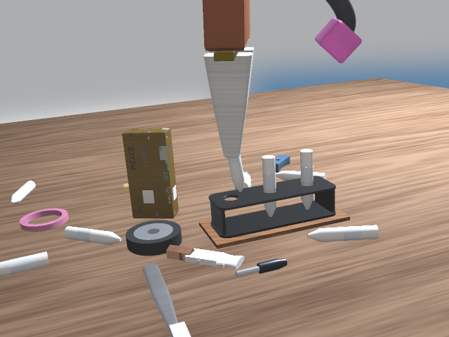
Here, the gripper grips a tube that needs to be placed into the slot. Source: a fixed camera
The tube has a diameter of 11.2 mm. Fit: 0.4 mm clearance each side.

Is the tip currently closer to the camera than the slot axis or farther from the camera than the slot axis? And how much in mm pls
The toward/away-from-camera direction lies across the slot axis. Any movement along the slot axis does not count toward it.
Unclear from this view: probably between 4.0 mm farther and 15.0 mm farther. I'd look again from closer, or from another side.

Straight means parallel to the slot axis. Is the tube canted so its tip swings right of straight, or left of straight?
Right

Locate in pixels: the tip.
x=240, y=191

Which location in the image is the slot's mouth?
x=230, y=197

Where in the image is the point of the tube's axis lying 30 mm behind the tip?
x=234, y=159

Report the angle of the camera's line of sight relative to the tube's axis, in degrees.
71 degrees

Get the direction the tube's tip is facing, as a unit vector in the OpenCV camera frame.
[0.19, 0.94, 0.28]

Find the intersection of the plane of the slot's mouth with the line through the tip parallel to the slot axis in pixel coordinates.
x=240, y=192

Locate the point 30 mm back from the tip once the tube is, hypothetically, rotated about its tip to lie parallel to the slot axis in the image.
x=238, y=158
